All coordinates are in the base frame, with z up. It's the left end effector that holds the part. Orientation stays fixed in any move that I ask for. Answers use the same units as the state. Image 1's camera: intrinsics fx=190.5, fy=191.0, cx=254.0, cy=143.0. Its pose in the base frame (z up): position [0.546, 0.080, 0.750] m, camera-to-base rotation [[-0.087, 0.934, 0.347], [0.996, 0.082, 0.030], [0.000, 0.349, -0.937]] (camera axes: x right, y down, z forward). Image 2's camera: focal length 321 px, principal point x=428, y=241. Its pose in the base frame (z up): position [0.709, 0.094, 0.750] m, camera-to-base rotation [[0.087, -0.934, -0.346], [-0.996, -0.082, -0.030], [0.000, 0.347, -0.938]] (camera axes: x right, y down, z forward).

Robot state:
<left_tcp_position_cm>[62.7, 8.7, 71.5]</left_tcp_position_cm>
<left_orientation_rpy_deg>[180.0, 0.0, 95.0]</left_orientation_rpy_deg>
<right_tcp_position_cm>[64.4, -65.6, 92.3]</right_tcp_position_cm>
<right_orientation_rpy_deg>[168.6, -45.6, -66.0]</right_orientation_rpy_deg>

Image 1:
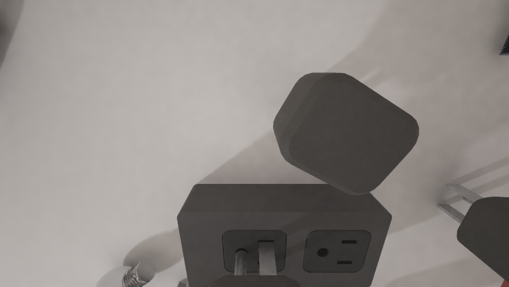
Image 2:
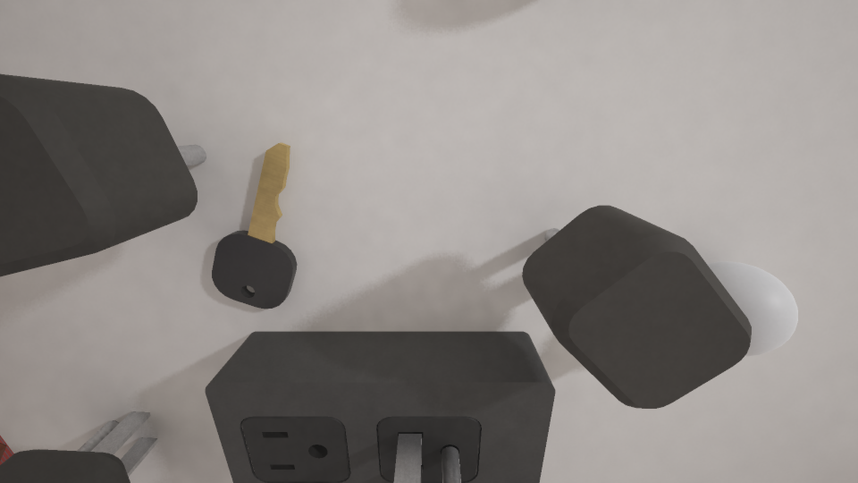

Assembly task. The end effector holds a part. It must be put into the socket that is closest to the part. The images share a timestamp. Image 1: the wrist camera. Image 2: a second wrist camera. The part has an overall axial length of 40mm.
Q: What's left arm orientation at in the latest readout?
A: [180.0, 0.0, 95.0]
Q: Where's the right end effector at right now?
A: [64.4, -65.6, 92.3]
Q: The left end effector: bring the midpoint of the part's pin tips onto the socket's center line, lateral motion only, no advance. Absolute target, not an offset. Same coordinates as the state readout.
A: [62.7, 8.7, 71.5]
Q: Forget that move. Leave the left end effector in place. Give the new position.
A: [62.7, 8.7, 71.5]
